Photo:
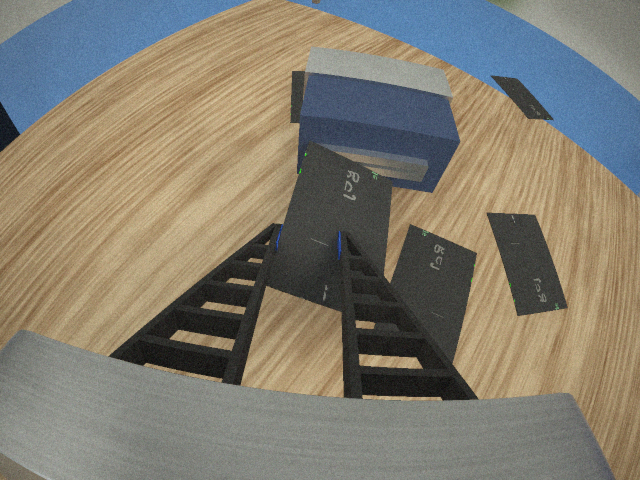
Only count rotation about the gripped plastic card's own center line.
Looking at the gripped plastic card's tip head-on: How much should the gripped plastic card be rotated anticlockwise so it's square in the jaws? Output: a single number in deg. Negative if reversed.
-20
